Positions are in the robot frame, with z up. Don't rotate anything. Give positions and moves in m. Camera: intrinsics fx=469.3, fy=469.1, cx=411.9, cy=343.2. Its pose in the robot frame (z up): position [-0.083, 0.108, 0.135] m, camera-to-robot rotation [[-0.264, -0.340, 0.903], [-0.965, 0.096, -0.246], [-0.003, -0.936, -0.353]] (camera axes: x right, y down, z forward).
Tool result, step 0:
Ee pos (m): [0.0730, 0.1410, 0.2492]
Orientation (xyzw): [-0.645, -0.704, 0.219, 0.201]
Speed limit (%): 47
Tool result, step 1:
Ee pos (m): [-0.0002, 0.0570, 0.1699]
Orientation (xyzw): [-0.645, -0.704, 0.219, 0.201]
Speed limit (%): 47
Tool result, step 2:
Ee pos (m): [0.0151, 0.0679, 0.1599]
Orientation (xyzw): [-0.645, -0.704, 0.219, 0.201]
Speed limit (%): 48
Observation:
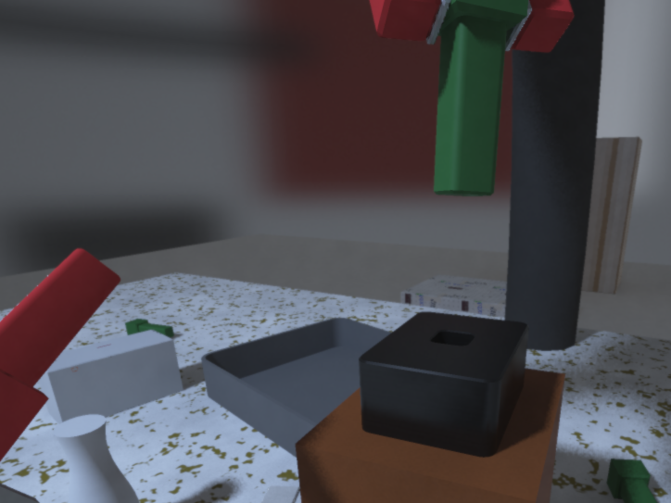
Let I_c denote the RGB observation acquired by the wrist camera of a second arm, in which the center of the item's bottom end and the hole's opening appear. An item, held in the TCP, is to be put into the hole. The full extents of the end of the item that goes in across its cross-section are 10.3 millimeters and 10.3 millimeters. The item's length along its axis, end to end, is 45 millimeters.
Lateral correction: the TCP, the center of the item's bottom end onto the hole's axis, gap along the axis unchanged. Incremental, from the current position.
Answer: [0.0308, -0.0101, 0.0000]

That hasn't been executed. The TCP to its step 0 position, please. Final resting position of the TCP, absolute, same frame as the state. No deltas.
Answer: [0.0730, 0.1410, 0.2492]

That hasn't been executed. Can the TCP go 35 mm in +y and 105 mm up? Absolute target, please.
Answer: [0.0151, 0.1029, 0.2649]
